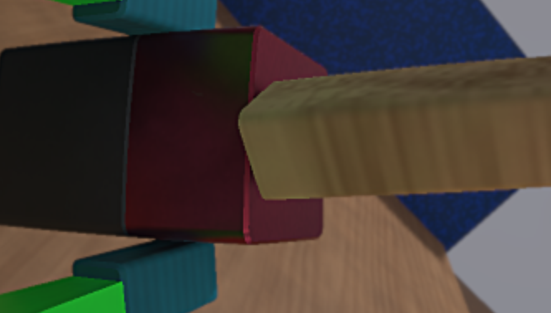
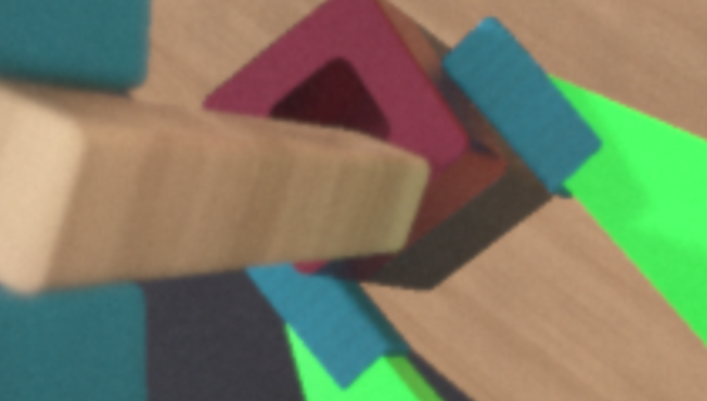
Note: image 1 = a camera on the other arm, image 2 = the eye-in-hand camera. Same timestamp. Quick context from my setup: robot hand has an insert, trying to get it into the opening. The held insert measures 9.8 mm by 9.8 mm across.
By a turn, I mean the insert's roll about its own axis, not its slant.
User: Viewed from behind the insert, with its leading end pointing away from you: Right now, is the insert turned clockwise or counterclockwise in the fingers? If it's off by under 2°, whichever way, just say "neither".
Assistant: clockwise

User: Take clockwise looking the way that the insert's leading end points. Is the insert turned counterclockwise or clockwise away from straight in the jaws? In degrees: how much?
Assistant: 19° clockwise

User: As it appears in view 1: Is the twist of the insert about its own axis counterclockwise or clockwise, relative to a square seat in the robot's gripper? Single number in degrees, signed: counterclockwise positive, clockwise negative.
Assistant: -19
